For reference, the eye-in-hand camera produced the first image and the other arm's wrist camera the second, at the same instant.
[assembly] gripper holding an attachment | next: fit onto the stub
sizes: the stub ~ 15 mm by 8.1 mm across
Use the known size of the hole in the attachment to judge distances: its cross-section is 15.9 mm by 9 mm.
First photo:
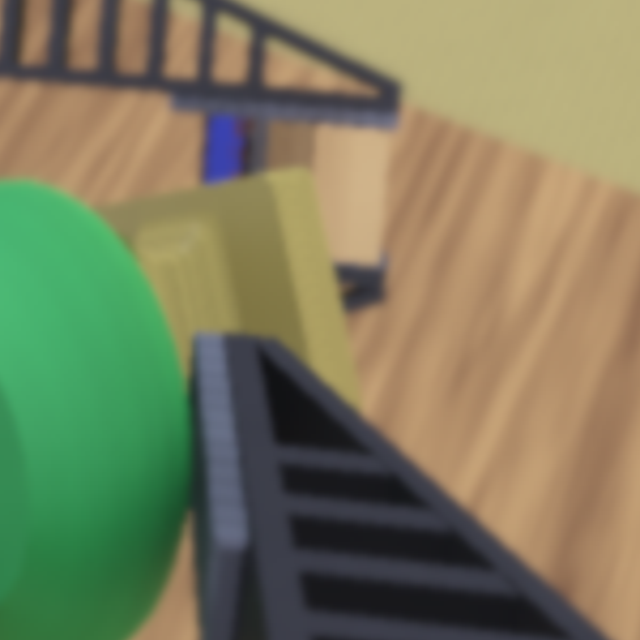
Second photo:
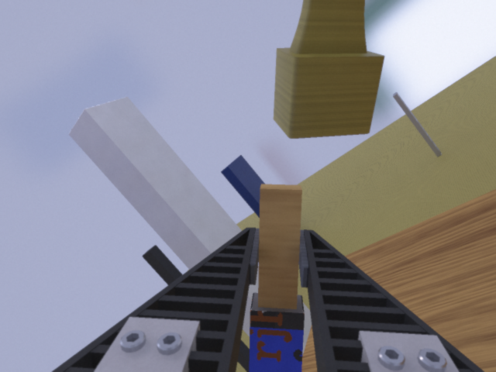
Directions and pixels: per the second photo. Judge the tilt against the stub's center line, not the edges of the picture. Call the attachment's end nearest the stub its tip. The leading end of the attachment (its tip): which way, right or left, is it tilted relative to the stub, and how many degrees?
Left, 2°

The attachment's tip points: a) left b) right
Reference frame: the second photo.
a

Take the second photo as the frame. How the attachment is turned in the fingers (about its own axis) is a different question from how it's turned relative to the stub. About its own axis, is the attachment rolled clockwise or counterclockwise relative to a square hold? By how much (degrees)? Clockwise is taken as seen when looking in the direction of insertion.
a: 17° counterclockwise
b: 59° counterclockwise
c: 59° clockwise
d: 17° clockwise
a

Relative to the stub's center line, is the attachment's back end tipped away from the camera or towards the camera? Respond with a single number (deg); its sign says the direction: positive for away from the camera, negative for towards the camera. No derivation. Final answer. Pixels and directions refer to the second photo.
-17

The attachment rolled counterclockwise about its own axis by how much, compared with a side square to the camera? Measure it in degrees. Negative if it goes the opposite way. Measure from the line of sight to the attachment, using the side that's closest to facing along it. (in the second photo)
24

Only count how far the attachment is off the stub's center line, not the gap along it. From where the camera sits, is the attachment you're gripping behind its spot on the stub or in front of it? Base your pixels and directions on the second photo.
In front

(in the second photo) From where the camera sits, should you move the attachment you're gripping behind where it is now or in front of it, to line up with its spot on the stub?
Behind

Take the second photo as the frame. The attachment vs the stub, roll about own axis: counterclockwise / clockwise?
counterclockwise
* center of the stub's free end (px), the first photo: (348, 194)
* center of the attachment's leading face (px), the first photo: (247, 306)
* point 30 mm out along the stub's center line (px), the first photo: (396, 211)
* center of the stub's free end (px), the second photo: (281, 186)
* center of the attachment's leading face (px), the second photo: (319, 126)
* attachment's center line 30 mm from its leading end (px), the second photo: (331, 18)
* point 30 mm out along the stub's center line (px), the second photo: (283, 102)
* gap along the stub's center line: 22.6 mm
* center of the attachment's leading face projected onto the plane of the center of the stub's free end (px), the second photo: (315, 196)
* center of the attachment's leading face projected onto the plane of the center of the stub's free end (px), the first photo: (227, 283)
